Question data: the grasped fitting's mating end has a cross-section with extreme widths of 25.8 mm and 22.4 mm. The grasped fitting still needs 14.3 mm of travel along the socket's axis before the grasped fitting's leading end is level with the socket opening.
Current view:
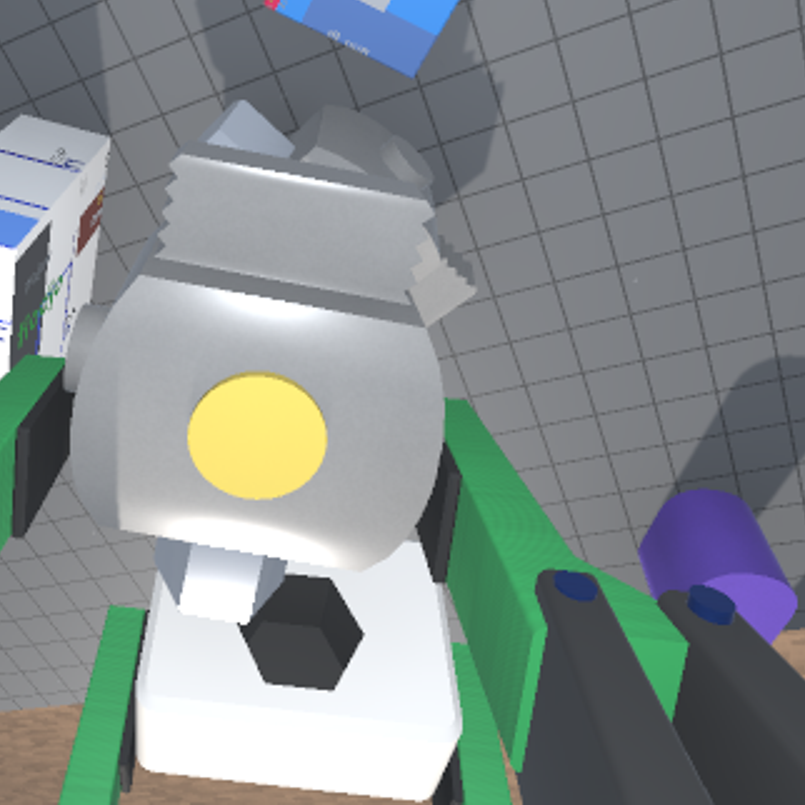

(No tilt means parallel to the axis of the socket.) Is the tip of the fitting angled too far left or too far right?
Too far left
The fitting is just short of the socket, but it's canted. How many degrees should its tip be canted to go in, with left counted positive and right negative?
-4°
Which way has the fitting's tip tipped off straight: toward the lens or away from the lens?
Toward the lens, by 17°.
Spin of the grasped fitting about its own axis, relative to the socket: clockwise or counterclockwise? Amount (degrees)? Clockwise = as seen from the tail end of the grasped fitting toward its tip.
0°
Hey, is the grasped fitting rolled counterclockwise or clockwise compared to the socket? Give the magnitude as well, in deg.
0°
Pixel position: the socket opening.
[299, 627]
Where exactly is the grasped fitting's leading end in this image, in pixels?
[217, 575]
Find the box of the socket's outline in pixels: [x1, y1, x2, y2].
[238, 572, 361, 690]
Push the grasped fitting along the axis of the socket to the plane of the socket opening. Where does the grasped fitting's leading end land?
[213, 616]
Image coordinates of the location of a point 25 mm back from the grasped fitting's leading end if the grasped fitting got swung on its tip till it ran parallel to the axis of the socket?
[224, 493]
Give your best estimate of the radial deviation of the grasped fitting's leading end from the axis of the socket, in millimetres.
18.0 mm
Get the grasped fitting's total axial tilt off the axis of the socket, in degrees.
17°
